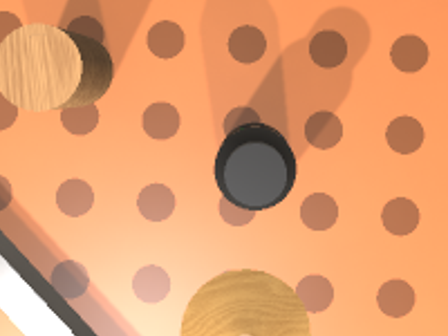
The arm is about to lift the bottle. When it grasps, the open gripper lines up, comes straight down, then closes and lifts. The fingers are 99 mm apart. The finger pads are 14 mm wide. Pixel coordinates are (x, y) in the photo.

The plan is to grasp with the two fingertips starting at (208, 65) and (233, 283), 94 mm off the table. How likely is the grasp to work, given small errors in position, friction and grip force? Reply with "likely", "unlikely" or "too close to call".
too close to call
